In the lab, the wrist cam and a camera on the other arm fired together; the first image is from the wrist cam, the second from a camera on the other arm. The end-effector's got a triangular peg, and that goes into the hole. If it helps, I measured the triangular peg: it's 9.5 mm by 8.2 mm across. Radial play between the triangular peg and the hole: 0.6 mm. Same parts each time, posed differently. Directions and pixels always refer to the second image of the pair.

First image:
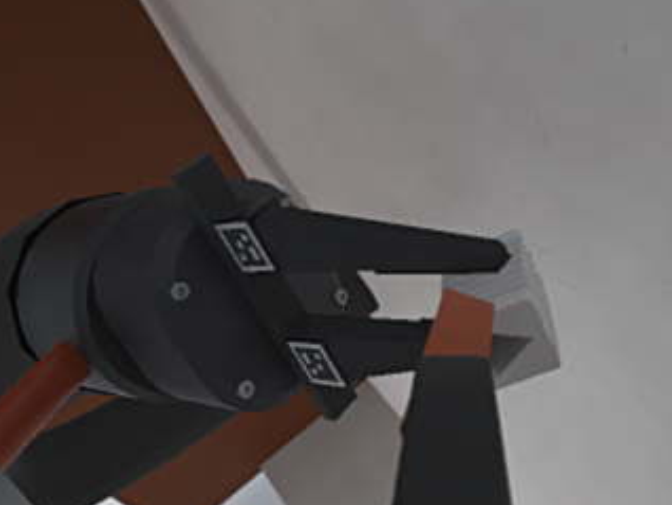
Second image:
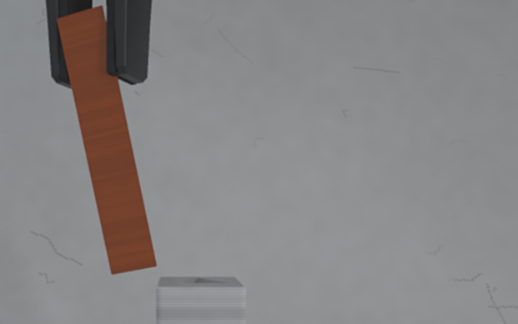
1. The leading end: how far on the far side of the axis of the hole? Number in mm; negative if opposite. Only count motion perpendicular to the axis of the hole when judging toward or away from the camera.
-2
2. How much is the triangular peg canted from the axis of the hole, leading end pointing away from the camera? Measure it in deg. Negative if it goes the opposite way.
0
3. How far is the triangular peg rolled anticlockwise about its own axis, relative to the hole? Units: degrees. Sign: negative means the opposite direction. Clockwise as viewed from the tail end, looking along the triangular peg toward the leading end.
-11
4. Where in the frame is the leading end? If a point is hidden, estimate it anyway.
(137, 268)
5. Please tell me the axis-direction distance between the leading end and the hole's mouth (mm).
3

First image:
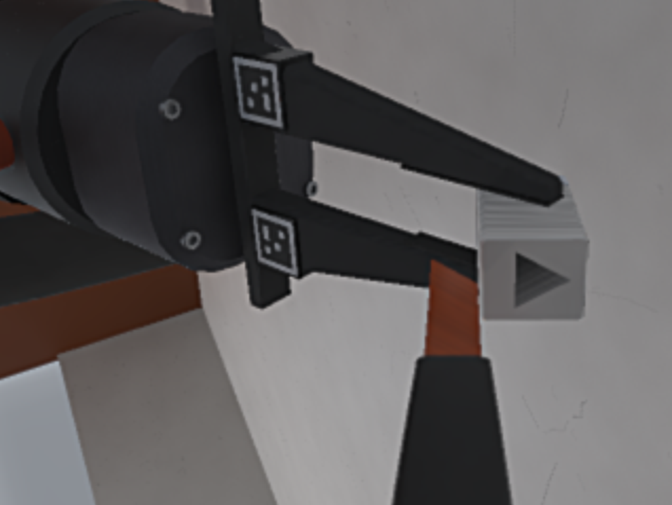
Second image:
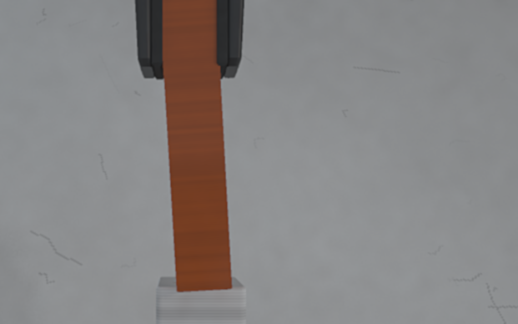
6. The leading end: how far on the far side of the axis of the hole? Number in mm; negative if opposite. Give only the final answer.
-15
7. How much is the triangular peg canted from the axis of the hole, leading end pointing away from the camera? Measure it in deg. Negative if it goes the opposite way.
0
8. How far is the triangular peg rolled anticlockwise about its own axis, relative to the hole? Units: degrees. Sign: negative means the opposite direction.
-1
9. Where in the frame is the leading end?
(203, 288)
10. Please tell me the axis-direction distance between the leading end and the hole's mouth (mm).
0

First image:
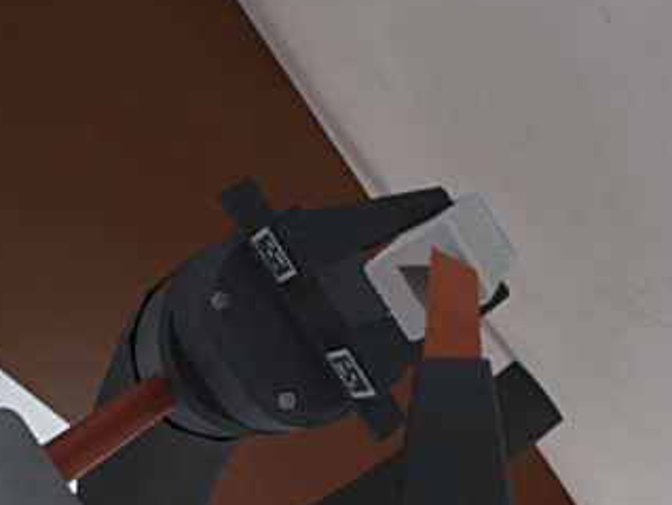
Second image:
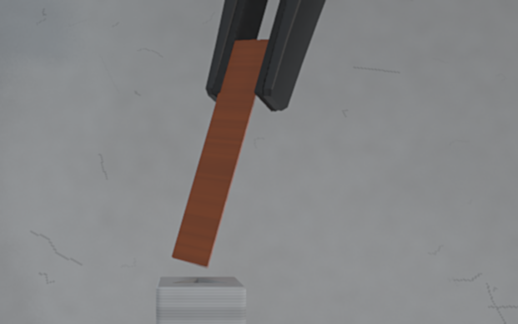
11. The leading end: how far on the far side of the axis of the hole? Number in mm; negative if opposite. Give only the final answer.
6
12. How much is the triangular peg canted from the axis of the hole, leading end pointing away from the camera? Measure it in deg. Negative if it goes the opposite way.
-7
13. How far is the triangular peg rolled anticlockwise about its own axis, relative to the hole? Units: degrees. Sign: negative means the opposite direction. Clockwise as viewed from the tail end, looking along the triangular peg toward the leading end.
-35
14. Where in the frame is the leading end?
(195, 264)
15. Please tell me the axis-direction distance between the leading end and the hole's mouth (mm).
3

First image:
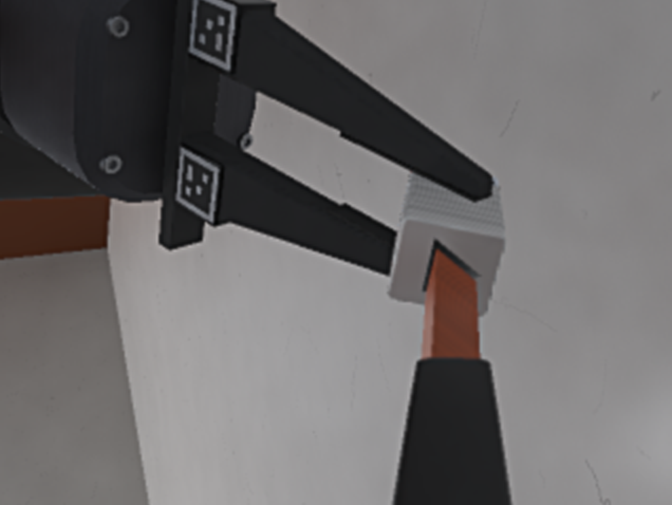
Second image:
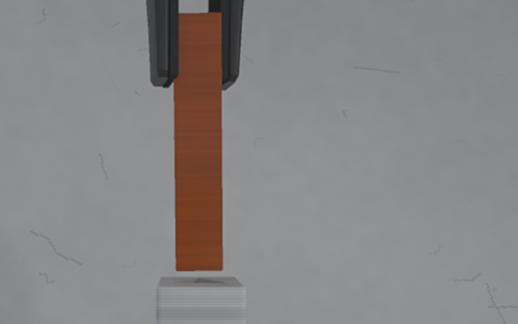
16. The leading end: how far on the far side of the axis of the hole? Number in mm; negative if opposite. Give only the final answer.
0
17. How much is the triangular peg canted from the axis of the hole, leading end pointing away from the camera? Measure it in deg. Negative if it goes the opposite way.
0
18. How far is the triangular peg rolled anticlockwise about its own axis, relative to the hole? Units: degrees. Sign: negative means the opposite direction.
0
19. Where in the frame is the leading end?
(198, 269)
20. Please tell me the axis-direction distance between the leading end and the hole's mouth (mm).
2

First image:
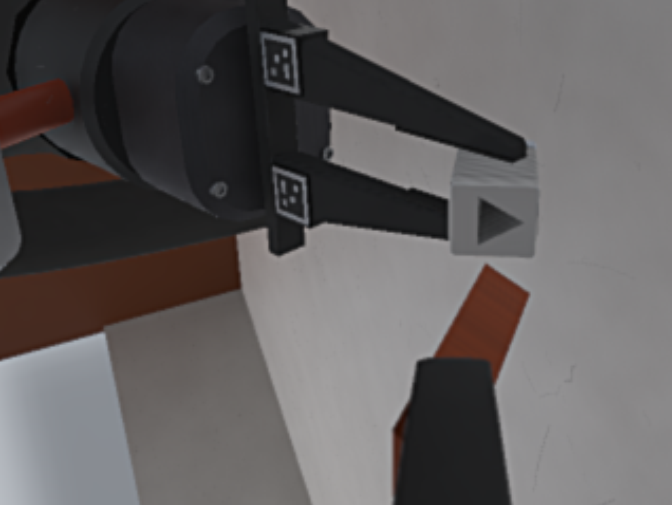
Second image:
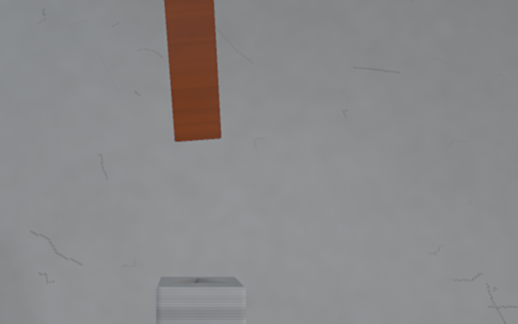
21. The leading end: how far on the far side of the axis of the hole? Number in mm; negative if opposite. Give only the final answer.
2
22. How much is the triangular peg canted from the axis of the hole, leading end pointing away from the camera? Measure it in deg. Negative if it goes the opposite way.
11
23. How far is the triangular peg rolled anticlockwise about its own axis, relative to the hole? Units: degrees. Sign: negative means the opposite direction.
0
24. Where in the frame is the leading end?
(197, 140)
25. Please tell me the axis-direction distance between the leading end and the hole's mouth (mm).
29

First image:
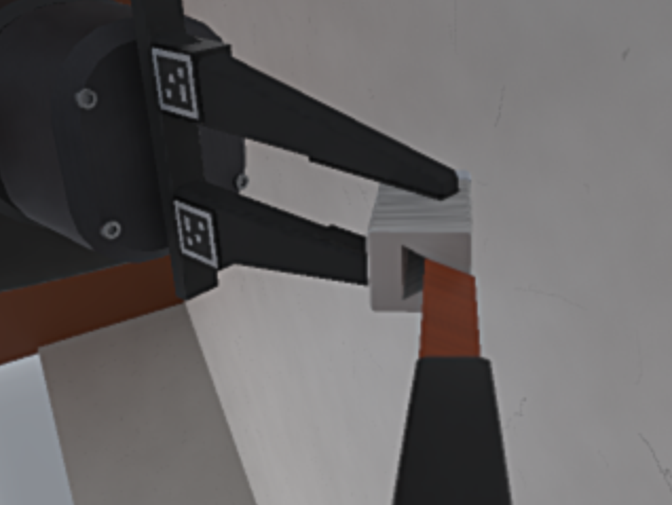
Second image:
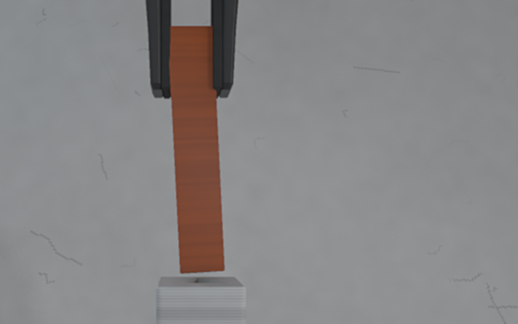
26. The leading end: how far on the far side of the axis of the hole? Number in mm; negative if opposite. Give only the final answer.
4
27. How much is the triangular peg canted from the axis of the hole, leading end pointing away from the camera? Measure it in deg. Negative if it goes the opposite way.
0
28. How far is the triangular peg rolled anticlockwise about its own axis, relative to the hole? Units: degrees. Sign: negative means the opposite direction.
8
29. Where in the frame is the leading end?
(200, 271)
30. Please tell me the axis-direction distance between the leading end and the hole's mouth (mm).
2
